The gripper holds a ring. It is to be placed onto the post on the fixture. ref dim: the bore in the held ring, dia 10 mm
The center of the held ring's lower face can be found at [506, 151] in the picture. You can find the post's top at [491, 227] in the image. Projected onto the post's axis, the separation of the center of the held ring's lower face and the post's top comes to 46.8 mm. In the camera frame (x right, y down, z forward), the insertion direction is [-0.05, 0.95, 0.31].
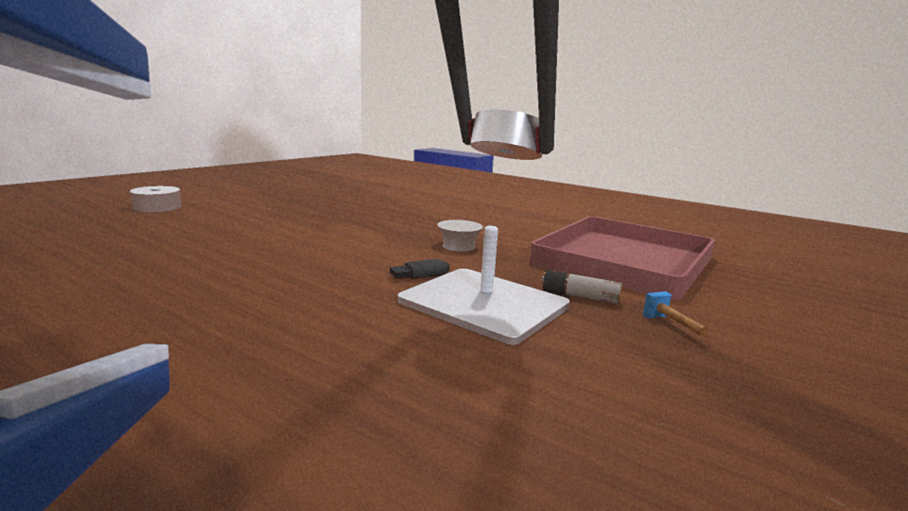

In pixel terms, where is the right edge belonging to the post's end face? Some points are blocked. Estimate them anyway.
[496, 227]

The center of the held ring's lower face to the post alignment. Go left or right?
Left

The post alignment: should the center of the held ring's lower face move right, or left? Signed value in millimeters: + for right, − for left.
-5.1

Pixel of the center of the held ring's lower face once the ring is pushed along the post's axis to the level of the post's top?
[499, 228]

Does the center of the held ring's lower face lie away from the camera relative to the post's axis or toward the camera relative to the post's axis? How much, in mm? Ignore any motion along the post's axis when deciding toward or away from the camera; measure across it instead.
Hard to tell from this view: probably between 6.0 mm toward and 5.0 mm away. I'd look again from closer, or from another side.

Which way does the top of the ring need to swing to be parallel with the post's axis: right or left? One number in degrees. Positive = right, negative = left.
-5.4

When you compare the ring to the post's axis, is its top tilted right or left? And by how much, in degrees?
Right, 5.4°

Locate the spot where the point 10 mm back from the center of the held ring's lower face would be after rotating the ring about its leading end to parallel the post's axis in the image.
[507, 133]

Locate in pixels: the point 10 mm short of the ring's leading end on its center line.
[509, 134]

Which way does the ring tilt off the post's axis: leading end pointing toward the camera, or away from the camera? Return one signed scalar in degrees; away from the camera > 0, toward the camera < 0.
-17.0

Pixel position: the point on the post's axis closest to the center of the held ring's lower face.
[497, 150]

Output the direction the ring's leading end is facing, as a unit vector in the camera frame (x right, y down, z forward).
[-0.17, 0.98, 0.02]

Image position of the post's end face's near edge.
[491, 228]
